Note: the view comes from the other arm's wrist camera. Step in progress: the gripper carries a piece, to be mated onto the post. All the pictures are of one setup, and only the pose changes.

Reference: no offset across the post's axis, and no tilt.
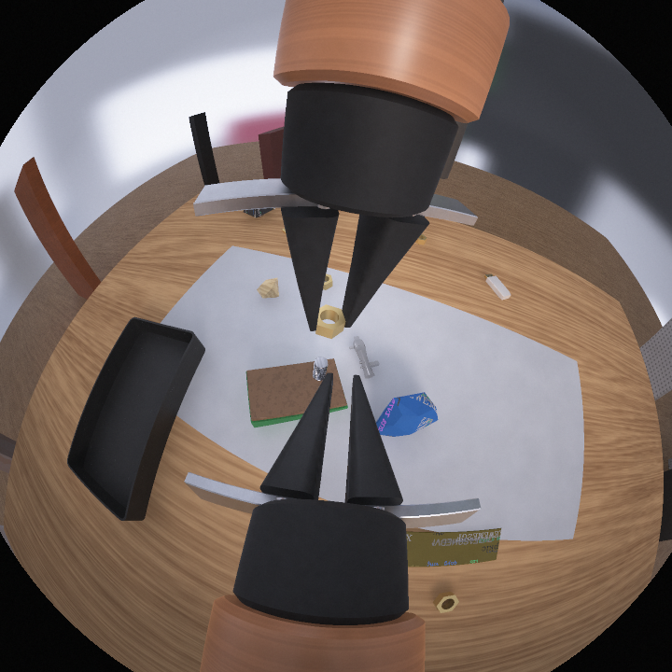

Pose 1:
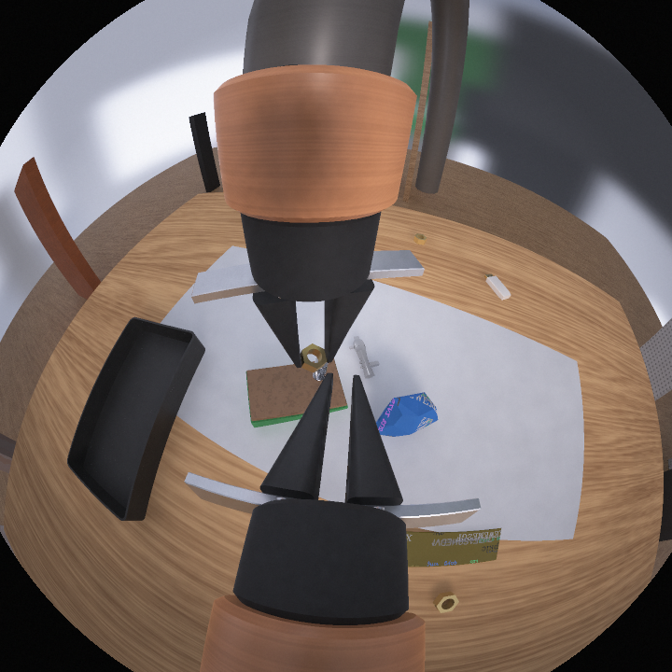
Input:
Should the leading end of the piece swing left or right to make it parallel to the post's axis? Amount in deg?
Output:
Right, 13°
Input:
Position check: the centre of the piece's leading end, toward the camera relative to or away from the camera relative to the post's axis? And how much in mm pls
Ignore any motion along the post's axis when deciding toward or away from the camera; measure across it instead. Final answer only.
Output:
Toward, 2.3 mm
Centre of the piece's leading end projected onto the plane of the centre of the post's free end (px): [310, 363]

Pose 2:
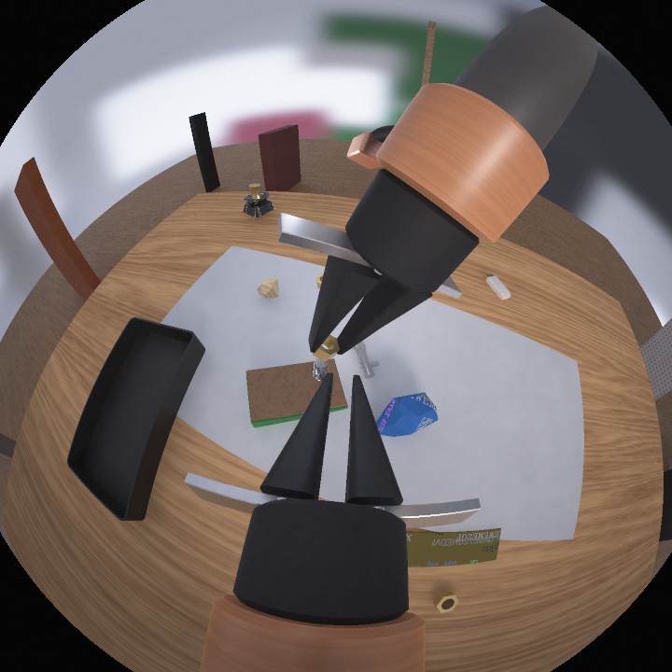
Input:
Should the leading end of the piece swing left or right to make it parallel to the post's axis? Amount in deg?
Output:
Right, 17°
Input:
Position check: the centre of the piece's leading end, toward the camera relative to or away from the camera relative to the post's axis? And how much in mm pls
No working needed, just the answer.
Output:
Away, 2.6 mm
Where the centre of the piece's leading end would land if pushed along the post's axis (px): [320, 359]

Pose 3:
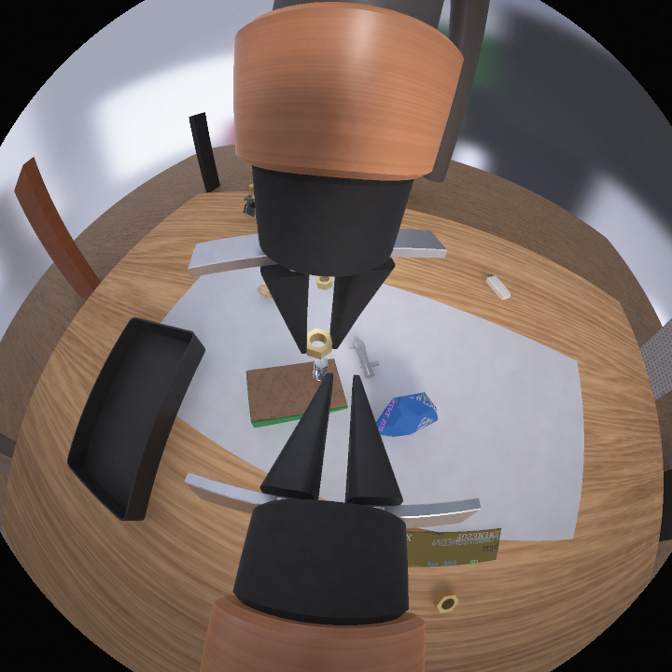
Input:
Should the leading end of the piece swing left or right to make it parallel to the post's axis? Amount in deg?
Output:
Left, 2°
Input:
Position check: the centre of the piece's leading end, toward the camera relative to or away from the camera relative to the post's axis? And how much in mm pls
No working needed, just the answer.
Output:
Toward, 1.0 mm
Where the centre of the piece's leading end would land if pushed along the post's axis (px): [315, 362]

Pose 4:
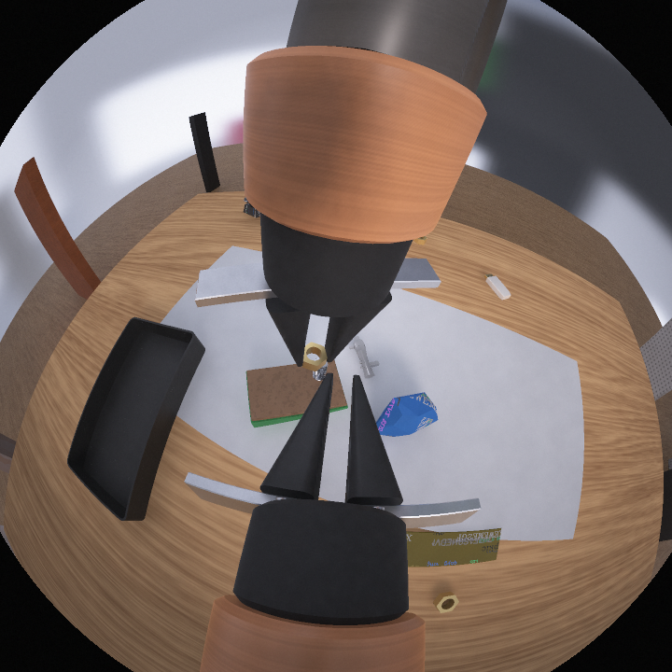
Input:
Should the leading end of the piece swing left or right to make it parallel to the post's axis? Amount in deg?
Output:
Right, 4°
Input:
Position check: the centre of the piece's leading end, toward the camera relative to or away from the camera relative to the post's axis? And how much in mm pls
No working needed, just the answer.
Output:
Toward, 4.1 mm
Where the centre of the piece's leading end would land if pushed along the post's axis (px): [311, 365]

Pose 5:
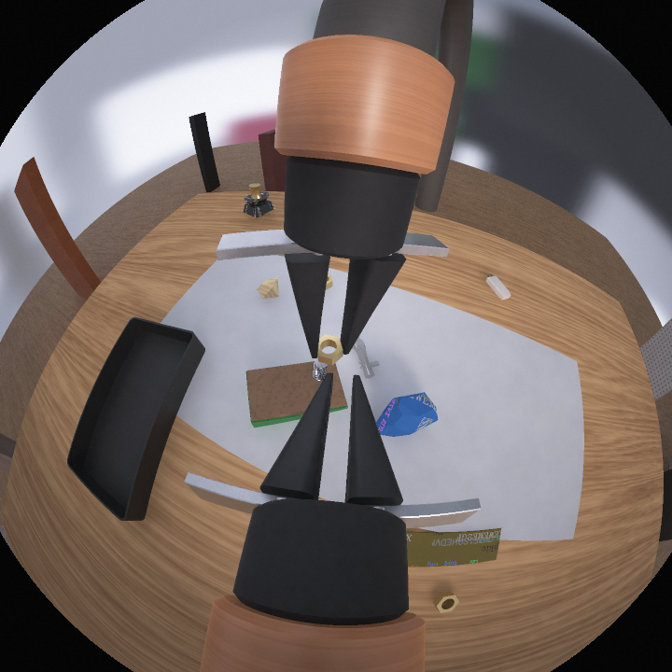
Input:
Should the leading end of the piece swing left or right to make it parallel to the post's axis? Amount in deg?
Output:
Left, 9°
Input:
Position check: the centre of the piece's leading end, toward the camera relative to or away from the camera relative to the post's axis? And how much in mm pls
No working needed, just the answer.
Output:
Toward, 2.1 mm
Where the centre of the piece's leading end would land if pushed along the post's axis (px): [326, 365]

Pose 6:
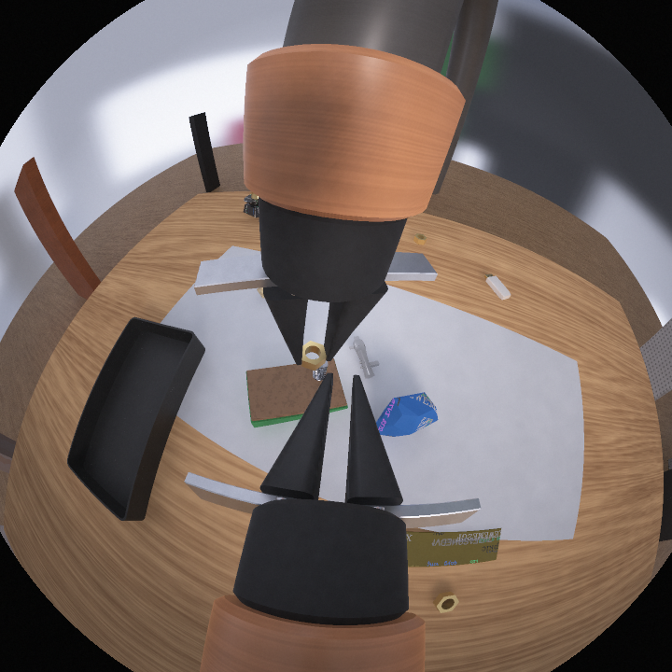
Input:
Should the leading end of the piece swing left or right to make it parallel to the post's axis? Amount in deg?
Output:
Right, 1°
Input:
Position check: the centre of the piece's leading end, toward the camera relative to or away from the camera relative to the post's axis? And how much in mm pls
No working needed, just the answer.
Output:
Toward, 3.8 mm
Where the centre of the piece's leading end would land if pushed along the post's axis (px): [311, 364]

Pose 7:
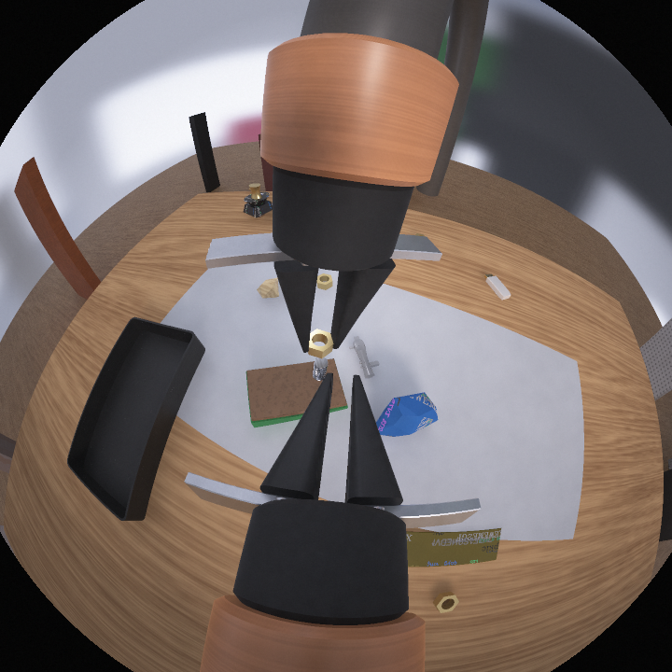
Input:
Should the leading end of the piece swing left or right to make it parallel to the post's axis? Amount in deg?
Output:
Left, 1°
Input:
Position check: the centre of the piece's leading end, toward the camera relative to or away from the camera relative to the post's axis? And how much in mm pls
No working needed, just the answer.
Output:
Away, 3.2 mm
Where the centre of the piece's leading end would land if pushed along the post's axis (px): [317, 358]
